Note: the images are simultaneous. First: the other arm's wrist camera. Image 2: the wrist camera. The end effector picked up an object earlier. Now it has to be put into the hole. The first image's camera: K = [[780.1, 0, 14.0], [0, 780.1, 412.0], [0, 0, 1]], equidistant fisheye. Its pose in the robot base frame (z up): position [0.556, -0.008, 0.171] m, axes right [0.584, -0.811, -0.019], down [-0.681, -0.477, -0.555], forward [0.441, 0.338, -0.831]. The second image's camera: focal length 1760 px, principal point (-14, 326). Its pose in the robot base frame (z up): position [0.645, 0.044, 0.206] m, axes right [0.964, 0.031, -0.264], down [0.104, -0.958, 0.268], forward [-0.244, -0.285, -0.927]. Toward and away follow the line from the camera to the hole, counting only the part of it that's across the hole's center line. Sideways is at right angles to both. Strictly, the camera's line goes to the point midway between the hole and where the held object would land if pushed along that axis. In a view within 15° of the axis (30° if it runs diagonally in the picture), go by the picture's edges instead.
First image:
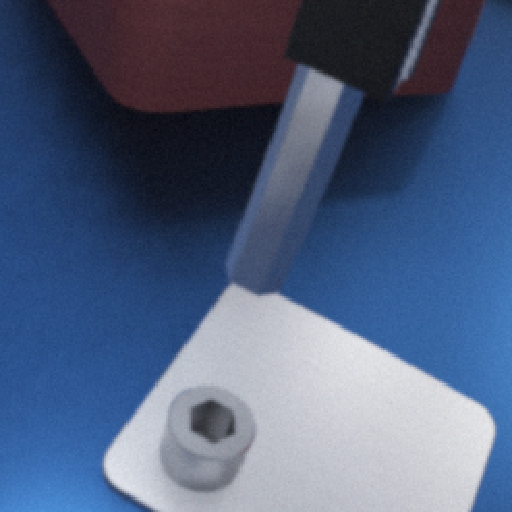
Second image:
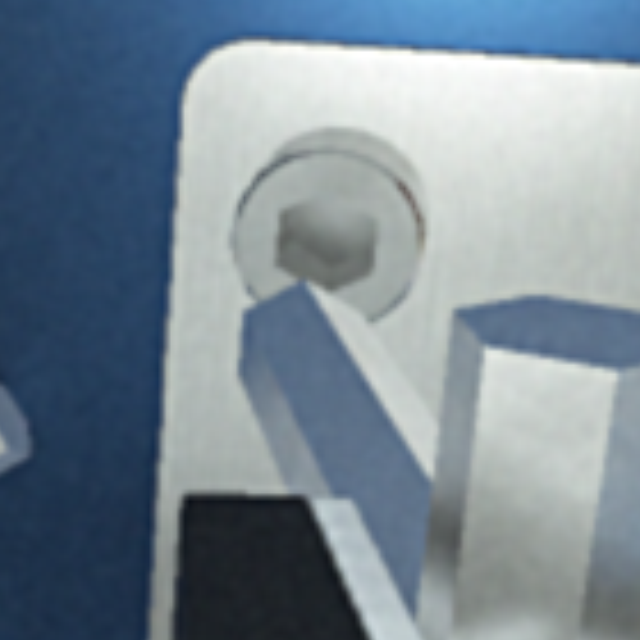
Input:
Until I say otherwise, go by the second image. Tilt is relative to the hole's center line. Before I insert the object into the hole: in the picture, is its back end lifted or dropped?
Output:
Dropped
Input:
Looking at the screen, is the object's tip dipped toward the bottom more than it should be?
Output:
No
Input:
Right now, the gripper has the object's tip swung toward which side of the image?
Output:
Left
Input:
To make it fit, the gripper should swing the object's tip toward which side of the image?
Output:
Right
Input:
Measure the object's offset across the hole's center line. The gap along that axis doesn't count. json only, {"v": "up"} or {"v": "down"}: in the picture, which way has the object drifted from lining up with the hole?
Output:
{"v": "up"}
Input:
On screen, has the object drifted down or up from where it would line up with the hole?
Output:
Up
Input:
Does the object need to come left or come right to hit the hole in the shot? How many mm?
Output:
Left, 0.9 mm
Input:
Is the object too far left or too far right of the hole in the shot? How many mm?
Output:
Right, 0.9 mm
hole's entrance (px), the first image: (212, 420)
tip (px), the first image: (251, 281)
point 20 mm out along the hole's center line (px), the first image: (236, 351)
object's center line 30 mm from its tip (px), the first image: (325, 93)
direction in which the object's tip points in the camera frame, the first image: [-0.17, 0.71, 0.69]
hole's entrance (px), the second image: (326, 242)
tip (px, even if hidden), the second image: (297, 341)
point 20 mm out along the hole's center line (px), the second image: (303, 302)
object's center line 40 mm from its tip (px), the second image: (452, 624)
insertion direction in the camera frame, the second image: [0.26, -0.27, 0.93]
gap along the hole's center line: 34.5 mm
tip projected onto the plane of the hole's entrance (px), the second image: (338, 230)
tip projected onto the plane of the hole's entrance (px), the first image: (209, 414)
